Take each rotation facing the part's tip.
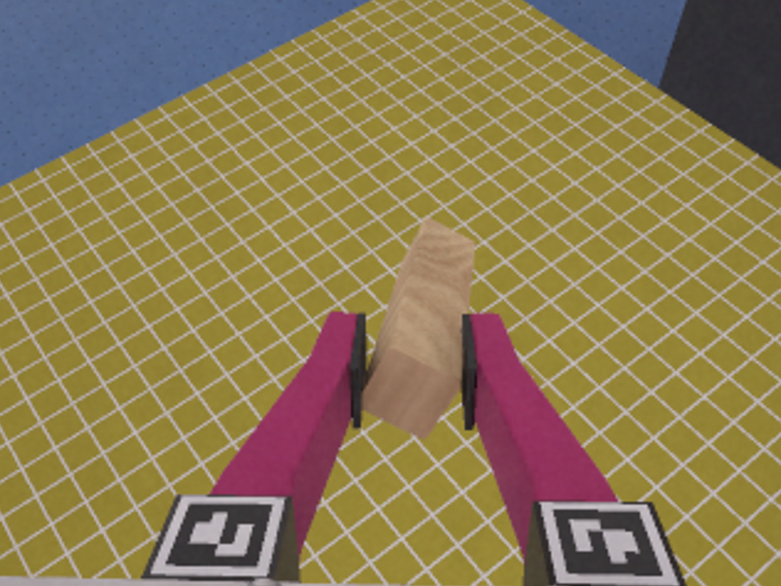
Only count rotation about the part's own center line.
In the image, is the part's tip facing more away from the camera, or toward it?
Away
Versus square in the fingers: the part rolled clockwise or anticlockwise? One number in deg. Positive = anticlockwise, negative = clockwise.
27.0
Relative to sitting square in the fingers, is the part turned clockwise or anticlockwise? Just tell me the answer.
Anticlockwise
